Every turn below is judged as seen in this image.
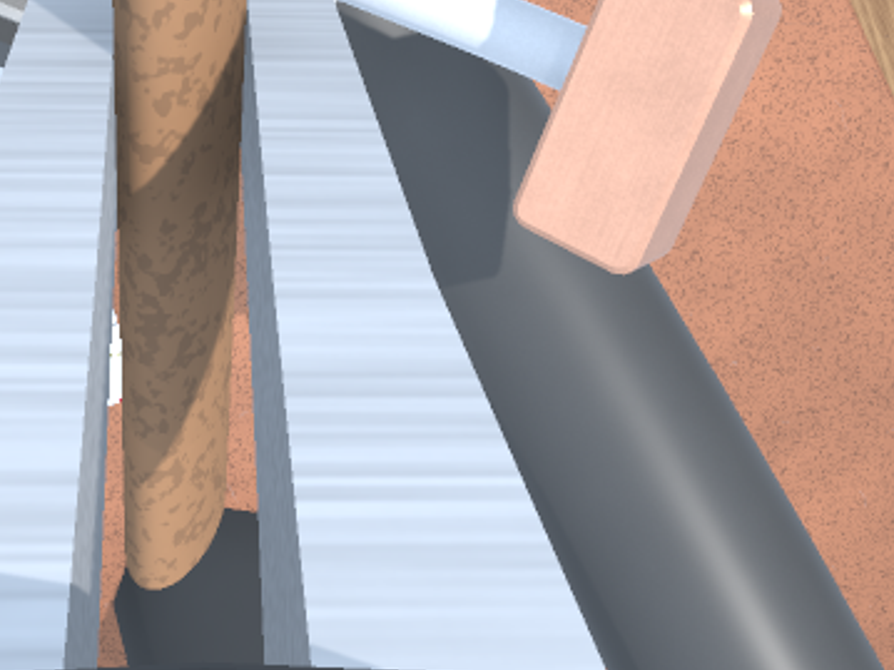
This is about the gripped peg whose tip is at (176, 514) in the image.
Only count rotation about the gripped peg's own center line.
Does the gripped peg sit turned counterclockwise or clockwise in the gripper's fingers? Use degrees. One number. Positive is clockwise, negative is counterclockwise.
16.9
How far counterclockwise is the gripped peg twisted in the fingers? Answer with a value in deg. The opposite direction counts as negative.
-16.9
